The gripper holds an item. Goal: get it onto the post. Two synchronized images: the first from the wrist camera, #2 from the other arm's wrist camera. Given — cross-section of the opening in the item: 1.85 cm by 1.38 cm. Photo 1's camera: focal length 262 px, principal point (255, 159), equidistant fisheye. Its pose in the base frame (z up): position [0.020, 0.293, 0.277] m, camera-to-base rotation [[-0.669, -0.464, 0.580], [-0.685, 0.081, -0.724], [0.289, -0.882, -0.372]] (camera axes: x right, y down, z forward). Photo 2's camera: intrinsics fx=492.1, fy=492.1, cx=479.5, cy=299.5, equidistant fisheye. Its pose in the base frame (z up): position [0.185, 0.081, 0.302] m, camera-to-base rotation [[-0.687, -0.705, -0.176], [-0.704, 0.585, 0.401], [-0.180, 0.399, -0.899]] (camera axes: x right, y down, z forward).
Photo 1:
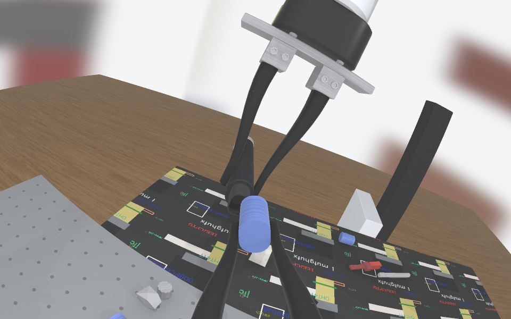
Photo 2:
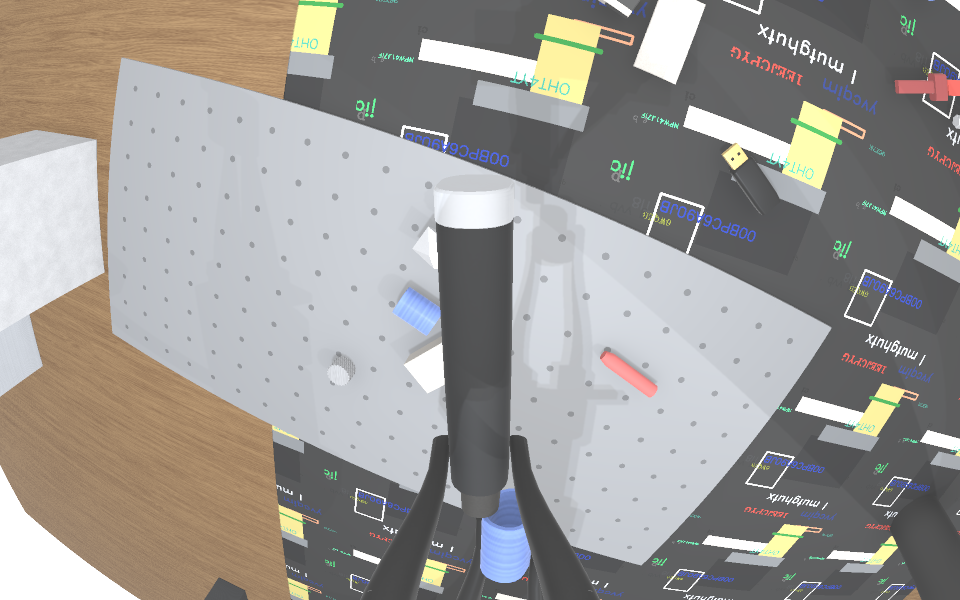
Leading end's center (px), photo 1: (254, 210)
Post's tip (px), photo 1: (238, 205)
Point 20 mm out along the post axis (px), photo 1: (236, 224)
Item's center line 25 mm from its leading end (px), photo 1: (254, 233)
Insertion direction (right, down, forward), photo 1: [-0.01, -0.40, 0.91]
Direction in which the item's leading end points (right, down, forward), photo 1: [-0.01, -0.32, 0.95]
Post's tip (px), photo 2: (481, 499)
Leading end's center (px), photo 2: (510, 508)
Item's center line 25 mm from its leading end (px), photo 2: (506, 554)
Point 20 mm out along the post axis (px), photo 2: (481, 534)
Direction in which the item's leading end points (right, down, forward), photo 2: [0.02, -0.94, -0.34]
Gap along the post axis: 2.6 mm
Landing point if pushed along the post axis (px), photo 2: (511, 503)
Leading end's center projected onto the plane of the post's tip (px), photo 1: (254, 208)

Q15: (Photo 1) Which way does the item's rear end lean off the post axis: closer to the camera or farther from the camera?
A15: Closer

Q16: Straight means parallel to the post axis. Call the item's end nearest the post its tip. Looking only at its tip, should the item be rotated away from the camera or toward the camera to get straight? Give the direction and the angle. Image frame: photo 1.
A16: Toward the camera, 5°

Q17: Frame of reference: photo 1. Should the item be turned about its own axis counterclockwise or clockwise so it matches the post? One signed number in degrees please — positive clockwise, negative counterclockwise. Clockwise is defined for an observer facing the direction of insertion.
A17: 22

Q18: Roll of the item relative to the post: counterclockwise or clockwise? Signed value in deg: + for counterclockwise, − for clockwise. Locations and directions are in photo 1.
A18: 22

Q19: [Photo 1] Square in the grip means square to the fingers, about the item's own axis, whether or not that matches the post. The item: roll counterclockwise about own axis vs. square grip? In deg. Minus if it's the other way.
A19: 0

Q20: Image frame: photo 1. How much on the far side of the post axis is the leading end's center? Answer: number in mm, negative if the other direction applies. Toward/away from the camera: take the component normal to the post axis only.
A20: 2.0

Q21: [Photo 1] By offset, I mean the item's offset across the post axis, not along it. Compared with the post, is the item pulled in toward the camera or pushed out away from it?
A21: Pushed out

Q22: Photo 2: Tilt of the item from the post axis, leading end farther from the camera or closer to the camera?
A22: Farther
